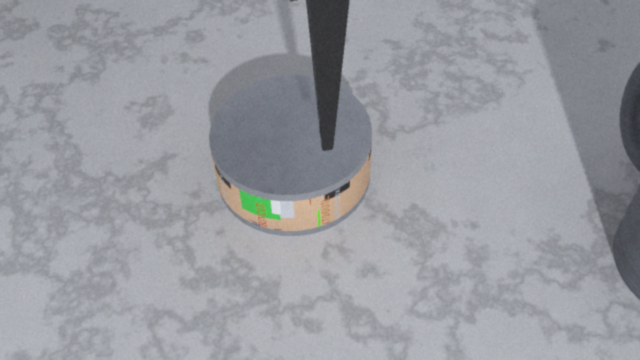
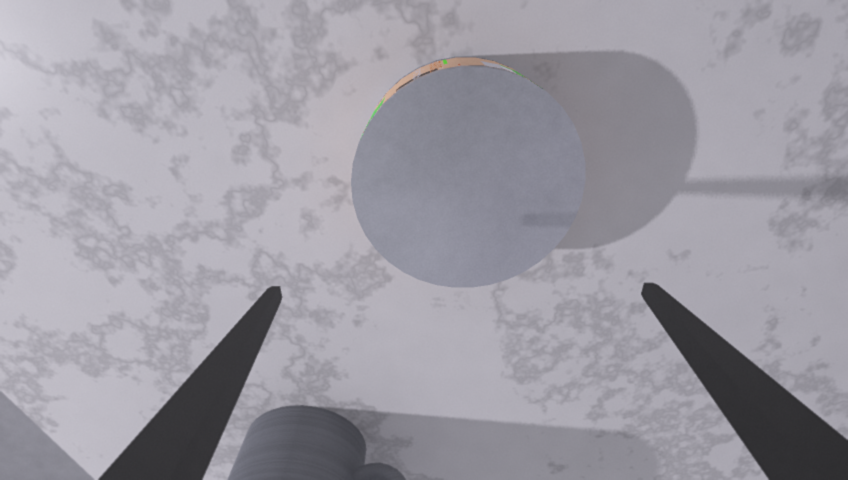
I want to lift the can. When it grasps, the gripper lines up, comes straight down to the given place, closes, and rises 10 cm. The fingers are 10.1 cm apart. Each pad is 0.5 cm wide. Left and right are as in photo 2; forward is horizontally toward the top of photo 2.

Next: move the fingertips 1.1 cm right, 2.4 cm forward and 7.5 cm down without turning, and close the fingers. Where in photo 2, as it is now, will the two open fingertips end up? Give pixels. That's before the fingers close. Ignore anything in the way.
(351, 137) and (600, 134)

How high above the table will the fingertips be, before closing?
0.8 cm

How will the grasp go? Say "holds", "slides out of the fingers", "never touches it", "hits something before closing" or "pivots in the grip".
holds

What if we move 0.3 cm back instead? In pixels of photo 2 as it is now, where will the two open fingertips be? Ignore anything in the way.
(282, 300) and (639, 296)

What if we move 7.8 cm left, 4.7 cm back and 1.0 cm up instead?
(43, 434) and (367, 432)
